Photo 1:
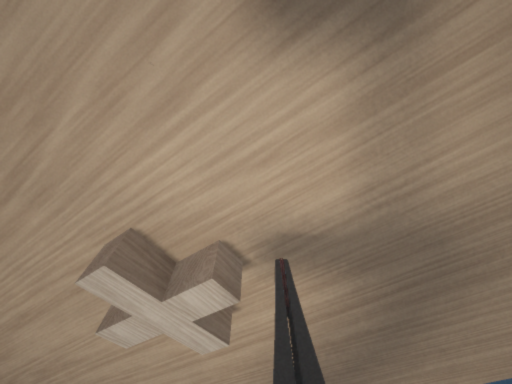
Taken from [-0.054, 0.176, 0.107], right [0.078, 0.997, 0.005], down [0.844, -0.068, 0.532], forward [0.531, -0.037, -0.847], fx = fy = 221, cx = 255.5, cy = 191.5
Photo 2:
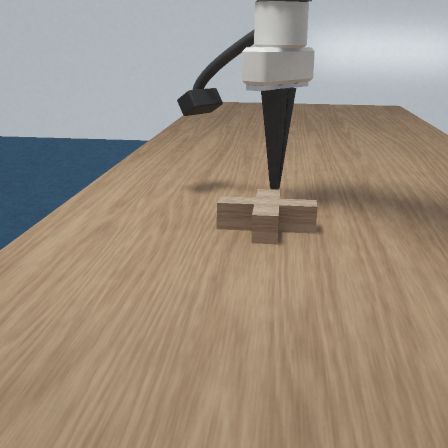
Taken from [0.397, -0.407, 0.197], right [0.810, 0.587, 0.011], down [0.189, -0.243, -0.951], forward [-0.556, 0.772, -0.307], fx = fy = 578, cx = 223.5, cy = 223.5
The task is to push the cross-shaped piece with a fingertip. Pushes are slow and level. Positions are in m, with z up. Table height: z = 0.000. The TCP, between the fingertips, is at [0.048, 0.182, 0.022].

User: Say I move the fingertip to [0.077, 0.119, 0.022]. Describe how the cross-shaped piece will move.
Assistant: It slides along with almost no turn.
